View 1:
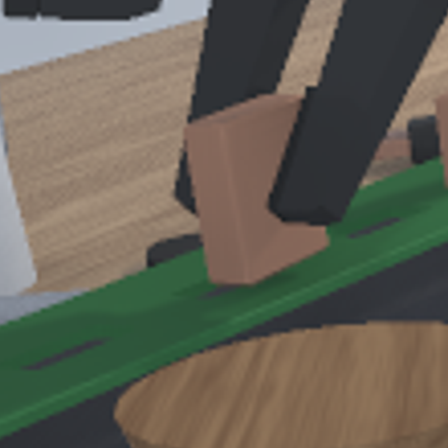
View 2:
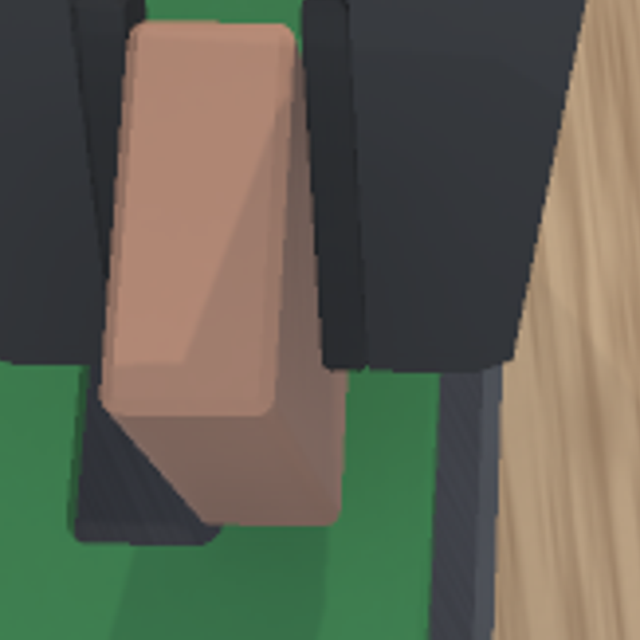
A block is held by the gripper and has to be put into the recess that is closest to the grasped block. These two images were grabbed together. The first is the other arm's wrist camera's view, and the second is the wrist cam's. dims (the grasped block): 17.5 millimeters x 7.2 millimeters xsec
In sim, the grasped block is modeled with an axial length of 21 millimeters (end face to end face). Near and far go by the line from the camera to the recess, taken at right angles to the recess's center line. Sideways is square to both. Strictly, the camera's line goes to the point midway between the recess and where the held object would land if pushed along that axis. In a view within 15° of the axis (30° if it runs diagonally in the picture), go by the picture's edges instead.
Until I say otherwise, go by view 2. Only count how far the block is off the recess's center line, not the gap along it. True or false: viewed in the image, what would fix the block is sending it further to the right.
False

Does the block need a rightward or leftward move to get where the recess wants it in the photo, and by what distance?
Leftward, 5.7 mm

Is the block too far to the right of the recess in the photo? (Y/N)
Y

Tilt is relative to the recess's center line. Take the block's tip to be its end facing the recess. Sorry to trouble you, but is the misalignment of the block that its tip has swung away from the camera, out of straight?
Yes

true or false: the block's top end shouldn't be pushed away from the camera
false
